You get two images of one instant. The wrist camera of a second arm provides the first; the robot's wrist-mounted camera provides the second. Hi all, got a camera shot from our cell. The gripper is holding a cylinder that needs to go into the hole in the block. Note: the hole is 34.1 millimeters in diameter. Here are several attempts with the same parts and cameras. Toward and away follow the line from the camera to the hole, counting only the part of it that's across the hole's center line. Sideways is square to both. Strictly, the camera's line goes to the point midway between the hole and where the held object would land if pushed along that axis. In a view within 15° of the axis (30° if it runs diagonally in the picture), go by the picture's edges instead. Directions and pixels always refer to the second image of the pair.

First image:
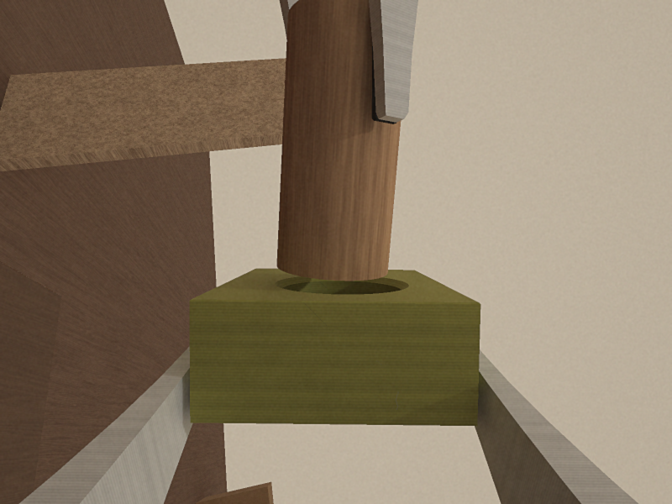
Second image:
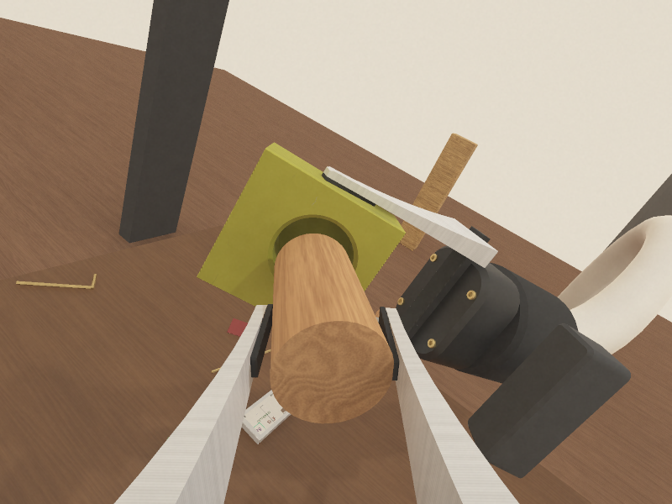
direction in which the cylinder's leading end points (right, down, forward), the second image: [-0.14, -0.35, 0.93]

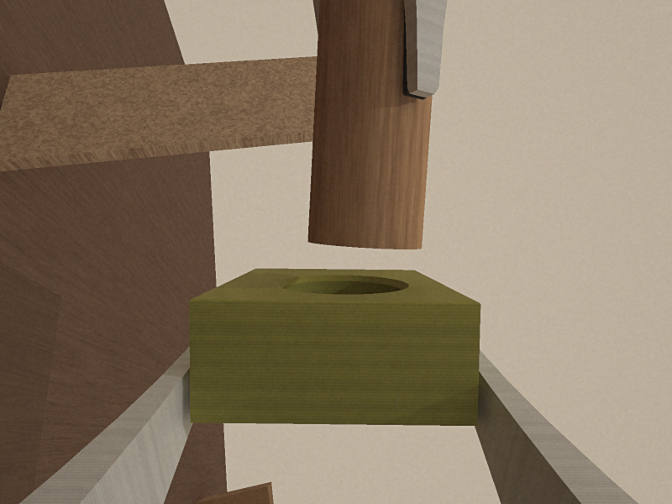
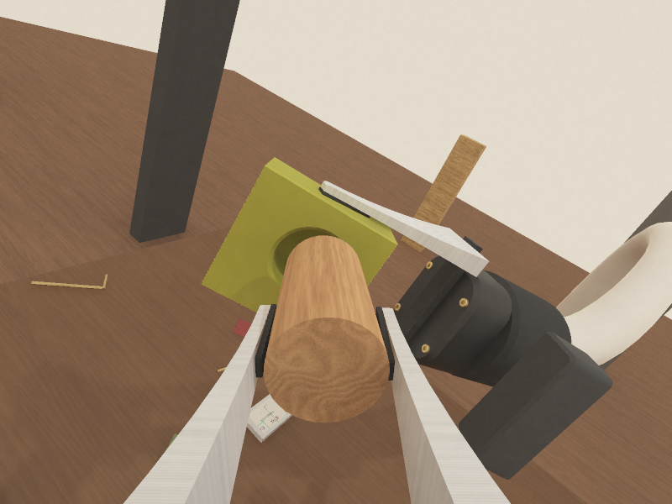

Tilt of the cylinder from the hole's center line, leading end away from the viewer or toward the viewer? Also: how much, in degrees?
2° away
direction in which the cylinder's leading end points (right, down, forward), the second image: [-0.04, -0.32, 0.94]

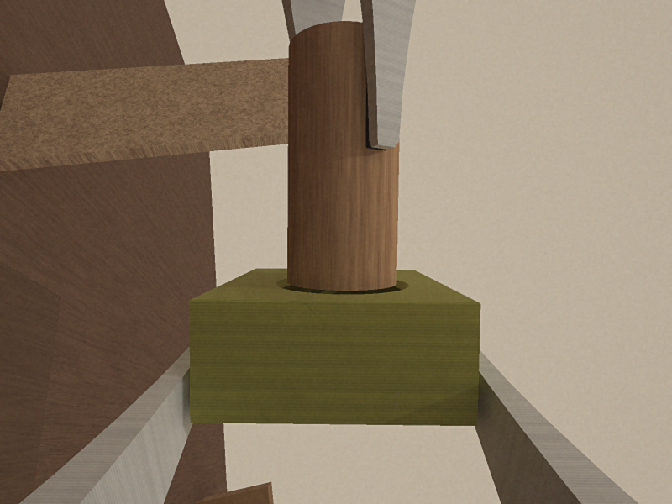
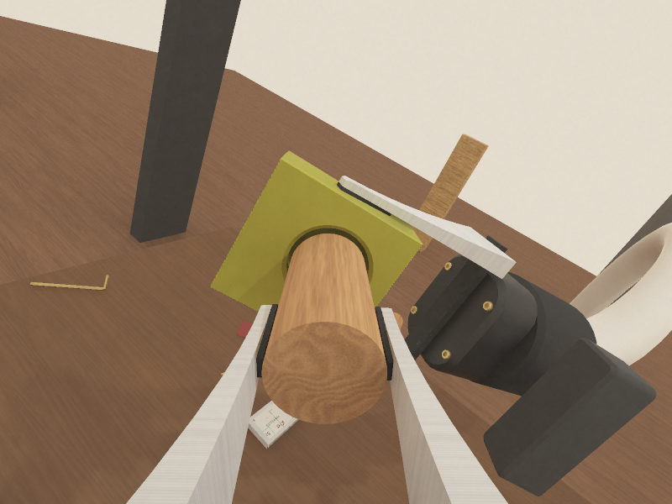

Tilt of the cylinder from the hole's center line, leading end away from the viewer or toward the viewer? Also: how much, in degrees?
0°
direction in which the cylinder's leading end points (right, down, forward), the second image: [-0.01, -0.35, 0.94]

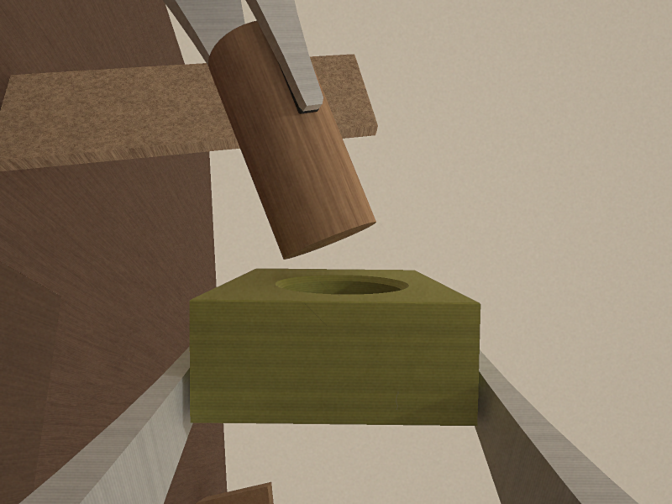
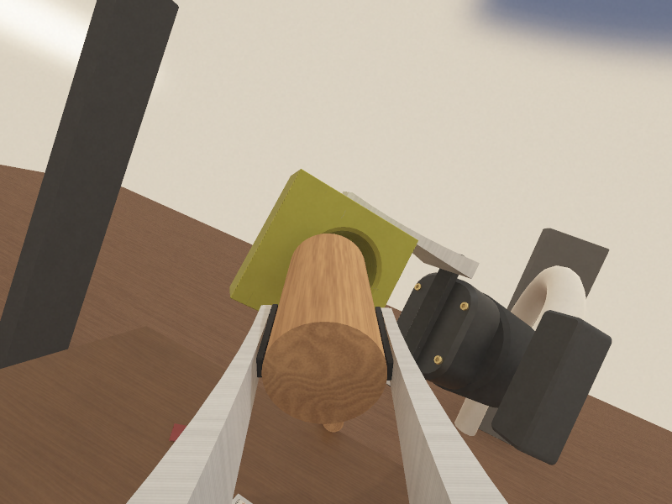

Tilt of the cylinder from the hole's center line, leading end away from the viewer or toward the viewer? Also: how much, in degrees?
8° away
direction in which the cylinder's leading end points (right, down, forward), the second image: [-0.01, -0.35, 0.94]

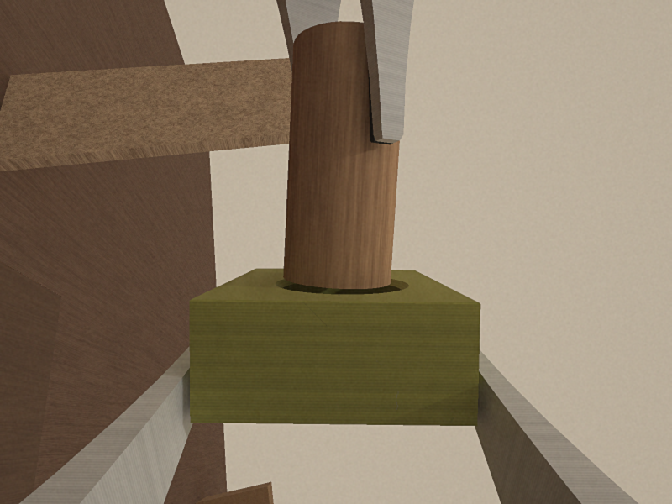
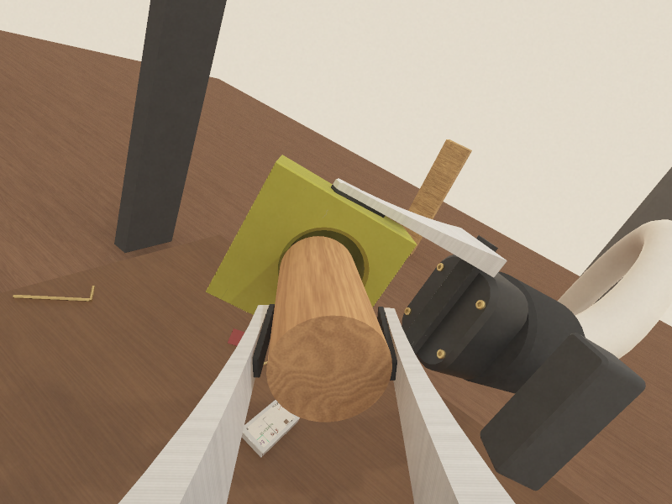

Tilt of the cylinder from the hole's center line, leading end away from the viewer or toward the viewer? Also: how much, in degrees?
1° away
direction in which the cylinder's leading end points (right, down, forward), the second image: [-0.09, -0.31, 0.94]

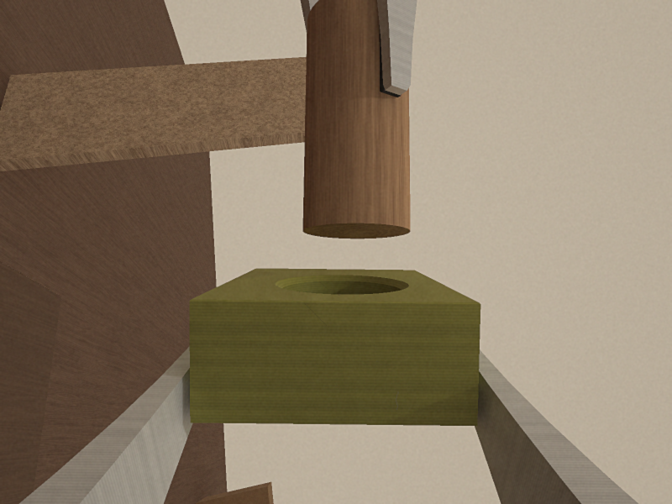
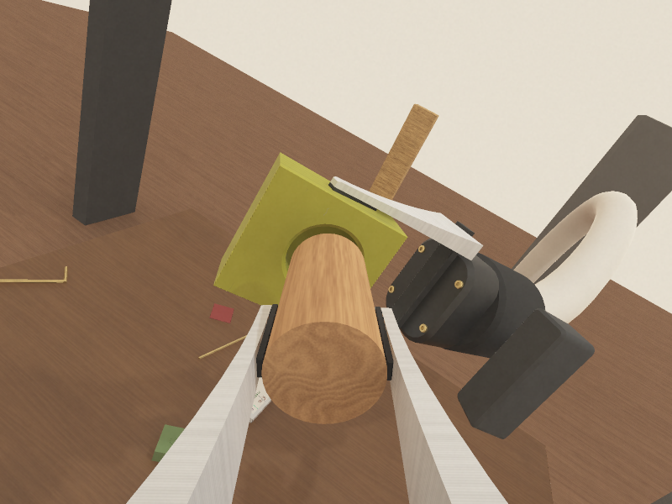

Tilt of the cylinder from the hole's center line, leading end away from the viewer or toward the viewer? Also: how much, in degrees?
6° away
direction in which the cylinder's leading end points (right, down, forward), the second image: [-0.01, -0.35, 0.94]
